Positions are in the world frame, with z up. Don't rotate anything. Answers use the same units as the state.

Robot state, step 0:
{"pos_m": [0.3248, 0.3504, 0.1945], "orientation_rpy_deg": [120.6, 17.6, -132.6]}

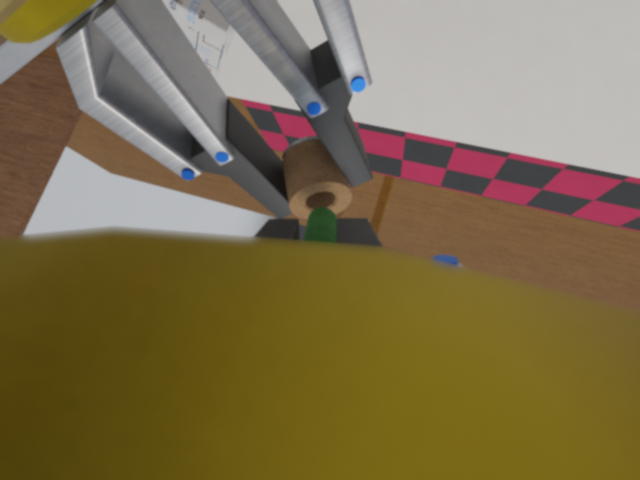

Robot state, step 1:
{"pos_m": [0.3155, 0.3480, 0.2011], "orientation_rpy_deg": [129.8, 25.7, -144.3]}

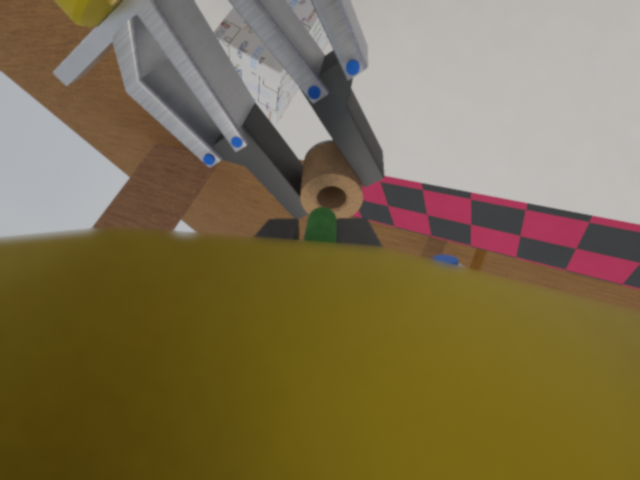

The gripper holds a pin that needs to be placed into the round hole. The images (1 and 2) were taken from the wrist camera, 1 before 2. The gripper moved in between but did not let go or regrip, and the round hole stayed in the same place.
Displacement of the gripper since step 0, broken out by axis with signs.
[-0.0093, -0.0024, 0.0066]

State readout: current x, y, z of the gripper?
[0.3155, 0.3480, 0.2011]

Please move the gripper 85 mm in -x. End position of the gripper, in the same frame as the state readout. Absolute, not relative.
[0.2305, 0.3480, 0.2011]
